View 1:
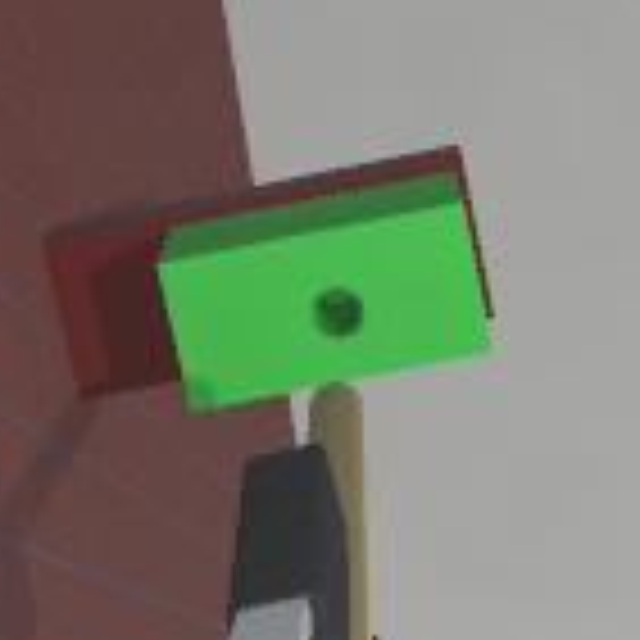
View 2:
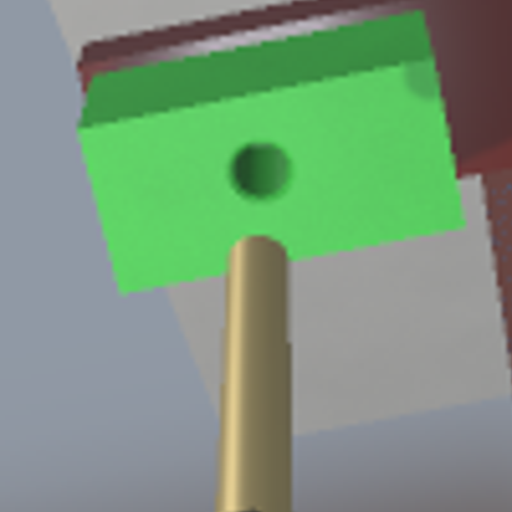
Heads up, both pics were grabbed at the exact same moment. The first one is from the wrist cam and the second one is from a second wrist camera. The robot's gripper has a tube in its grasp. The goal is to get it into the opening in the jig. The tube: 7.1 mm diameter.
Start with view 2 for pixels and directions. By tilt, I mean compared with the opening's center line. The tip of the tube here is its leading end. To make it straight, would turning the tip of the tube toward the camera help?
No
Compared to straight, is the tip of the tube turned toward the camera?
Yes
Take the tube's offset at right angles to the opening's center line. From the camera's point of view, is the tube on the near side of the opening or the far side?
The near side.
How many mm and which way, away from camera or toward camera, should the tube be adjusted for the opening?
2.1 mm away from the camera.
